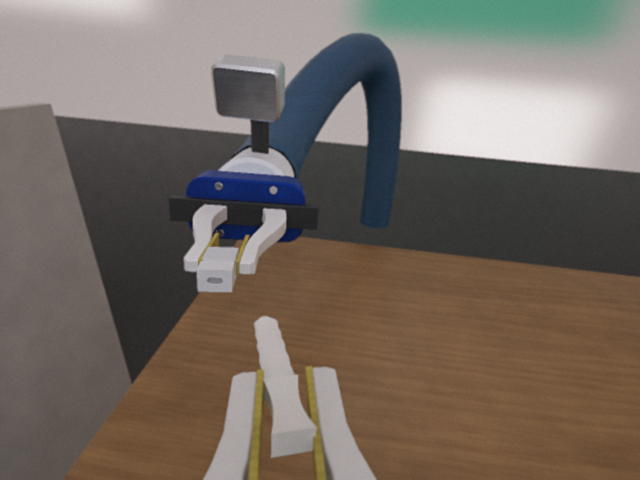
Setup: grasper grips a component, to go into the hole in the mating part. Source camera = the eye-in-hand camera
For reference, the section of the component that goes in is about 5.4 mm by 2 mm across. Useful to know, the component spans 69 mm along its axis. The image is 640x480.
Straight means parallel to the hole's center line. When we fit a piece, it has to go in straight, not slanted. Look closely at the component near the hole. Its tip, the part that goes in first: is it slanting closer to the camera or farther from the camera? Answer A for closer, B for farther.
B

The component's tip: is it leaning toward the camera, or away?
away

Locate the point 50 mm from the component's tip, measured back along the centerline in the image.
(281, 389)

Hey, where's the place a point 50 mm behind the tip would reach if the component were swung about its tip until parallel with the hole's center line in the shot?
(256, 425)

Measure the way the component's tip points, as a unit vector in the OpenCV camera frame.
[-0.25, -0.16, 0.95]

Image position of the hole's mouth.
(214, 281)

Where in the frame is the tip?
(264, 317)

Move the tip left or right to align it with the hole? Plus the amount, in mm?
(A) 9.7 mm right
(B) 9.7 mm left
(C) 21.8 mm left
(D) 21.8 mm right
C

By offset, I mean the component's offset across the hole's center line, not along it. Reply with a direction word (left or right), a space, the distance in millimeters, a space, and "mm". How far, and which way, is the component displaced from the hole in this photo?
right 21.8 mm

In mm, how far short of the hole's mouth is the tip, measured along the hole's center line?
1.5 mm

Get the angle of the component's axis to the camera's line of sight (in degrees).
23°

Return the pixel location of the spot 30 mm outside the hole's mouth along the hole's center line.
(197, 328)

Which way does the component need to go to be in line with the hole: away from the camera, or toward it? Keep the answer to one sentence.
It needs to go toward the camera.

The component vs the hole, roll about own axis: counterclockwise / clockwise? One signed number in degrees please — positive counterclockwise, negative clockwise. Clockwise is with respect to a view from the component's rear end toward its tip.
1

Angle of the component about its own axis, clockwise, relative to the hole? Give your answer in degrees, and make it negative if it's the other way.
-1

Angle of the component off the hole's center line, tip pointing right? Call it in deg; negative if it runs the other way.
-5

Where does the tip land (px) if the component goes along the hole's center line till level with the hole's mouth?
(264, 315)
